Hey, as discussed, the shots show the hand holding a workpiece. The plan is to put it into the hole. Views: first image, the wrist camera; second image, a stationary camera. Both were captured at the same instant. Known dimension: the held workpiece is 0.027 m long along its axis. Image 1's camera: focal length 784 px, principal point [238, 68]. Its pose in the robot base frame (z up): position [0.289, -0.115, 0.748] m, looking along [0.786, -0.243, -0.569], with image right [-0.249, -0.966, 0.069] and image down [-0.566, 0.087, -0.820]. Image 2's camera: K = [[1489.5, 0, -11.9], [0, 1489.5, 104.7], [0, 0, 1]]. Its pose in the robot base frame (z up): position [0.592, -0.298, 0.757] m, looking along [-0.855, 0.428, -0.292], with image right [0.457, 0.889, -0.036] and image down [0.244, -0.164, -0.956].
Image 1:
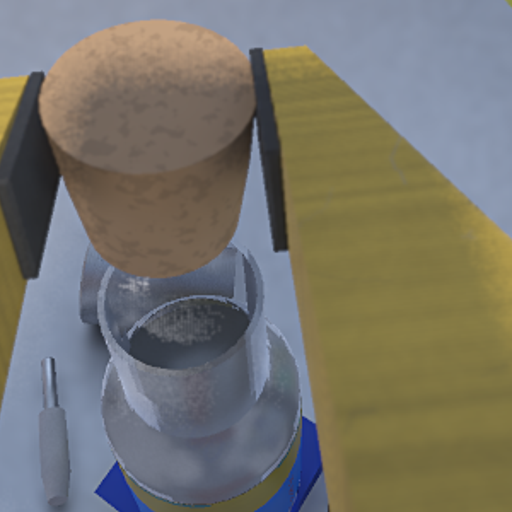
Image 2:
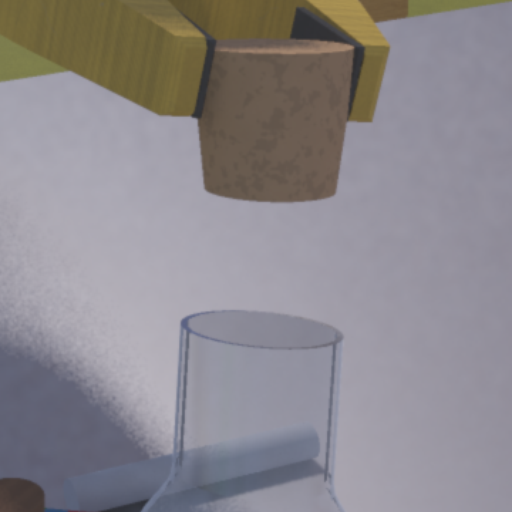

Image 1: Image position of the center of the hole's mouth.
[180, 294]

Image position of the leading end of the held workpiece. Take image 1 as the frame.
[163, 210]

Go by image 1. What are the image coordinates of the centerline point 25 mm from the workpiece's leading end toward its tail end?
[150, 101]

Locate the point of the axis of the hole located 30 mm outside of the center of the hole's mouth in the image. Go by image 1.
[160, 199]

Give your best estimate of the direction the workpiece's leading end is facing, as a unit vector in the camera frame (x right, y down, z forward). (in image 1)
[0.00, 0.73, 0.69]

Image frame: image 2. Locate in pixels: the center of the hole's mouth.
[261, 328]

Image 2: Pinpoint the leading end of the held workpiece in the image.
[269, 189]

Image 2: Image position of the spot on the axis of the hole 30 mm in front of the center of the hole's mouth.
[270, 173]

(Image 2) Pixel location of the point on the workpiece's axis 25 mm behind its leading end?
[272, 58]

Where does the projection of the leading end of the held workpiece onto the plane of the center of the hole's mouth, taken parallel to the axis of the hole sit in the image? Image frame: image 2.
[261, 328]

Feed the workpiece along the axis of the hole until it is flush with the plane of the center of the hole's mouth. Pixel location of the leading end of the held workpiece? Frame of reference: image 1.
[180, 294]

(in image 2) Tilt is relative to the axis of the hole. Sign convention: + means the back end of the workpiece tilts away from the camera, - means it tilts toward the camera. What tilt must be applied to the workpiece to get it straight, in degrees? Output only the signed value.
+3.0

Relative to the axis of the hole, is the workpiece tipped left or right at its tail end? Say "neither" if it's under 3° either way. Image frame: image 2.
neither

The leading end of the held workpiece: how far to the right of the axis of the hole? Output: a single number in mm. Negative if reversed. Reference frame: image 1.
0
